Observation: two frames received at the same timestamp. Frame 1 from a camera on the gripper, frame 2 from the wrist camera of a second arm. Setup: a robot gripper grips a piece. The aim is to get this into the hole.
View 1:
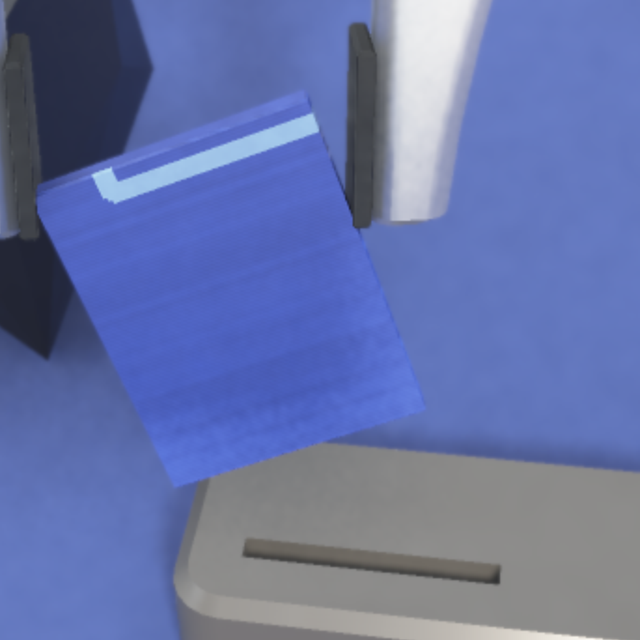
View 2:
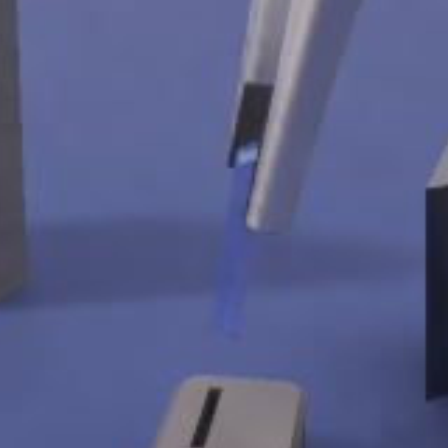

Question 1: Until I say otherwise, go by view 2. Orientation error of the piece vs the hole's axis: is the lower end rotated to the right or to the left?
Left
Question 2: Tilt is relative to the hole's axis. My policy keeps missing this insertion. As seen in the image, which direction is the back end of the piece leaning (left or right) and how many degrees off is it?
Right, 7 degrees
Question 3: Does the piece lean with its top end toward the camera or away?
away
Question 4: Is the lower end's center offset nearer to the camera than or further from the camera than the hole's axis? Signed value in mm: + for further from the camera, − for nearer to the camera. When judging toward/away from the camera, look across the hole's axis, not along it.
6.6
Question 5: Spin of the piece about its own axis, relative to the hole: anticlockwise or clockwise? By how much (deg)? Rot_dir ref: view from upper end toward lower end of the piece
13° anticlockwise
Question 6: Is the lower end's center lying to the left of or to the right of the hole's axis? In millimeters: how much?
2.3 mm right
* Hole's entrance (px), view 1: (370, 560)
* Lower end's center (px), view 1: (298, 443)
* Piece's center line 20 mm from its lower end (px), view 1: (219, 264)
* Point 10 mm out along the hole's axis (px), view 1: (370, 487)
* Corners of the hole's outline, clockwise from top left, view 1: (246, 537), (501, 564), (499, 585), (241, 556)
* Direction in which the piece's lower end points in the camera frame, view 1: [0.36, 0.79, 0.50]
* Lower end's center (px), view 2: (223, 332)
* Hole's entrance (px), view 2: (206, 416)
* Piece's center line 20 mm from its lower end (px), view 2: (241, 216)
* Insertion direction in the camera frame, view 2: [0.01, 0.90, 0.44]
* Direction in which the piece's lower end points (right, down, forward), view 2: [-0.14, 0.98, 0.14]
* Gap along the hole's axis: 13.2 mm
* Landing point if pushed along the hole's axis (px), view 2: (220, 400)
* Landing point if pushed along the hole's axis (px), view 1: (301, 541)
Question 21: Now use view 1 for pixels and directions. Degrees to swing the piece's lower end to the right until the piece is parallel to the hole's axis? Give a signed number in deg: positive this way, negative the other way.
-18
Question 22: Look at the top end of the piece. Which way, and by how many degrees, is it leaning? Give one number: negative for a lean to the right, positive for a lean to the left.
+18°
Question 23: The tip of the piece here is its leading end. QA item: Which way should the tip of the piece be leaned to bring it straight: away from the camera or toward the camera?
The tip should be leaned 8° away from the camera.
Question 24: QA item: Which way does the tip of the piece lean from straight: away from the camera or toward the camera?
The tip leans 8° toward the camera.
